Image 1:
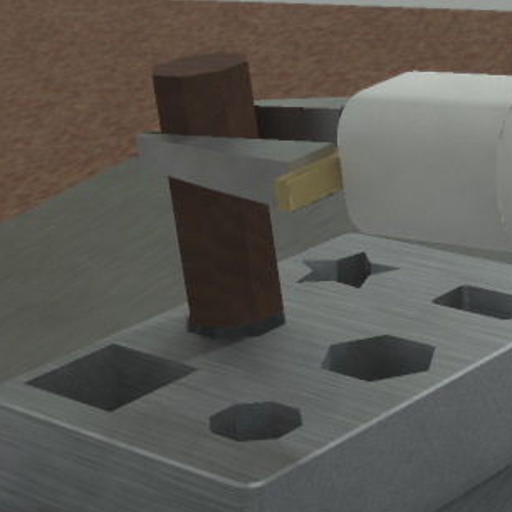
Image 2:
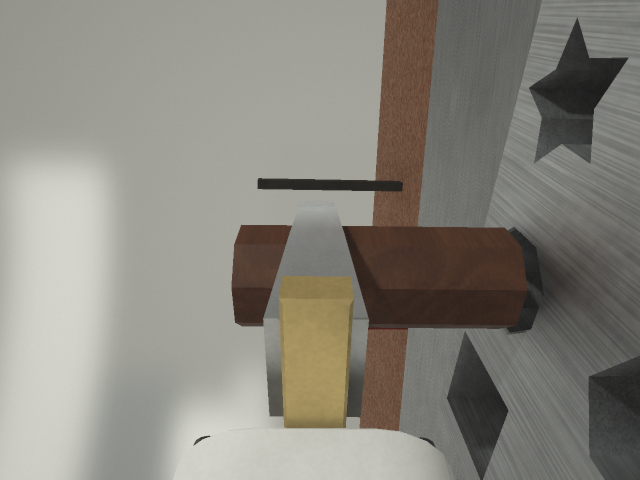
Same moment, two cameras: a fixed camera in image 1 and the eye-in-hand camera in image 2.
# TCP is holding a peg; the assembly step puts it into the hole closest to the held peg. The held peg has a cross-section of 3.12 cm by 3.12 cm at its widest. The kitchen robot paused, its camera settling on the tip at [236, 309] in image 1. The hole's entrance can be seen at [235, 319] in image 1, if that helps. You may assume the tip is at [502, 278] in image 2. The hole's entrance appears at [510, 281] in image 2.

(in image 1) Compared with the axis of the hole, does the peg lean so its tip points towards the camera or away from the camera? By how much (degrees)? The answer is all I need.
1° towards
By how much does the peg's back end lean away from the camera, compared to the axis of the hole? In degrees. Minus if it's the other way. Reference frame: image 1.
1
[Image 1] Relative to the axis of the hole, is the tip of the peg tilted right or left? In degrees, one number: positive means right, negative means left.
4
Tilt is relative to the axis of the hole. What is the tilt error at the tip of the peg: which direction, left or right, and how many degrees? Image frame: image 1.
Right, 4°
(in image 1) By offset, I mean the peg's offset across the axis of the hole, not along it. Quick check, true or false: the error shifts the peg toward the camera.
False
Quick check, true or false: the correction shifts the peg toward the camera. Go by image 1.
True
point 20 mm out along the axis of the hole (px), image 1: [230, 263]
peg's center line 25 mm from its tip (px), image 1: [225, 239]
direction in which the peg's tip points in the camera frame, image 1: [0.15, 0.96, 0.23]
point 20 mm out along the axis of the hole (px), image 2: [451, 281]
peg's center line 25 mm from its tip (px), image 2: [426, 278]
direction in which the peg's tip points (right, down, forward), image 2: [1.00, 0.01, 0.01]
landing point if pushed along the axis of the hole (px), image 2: [511, 278]
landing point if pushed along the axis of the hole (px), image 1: [237, 318]
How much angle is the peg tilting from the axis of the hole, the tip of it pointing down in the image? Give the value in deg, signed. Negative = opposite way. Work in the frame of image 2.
1
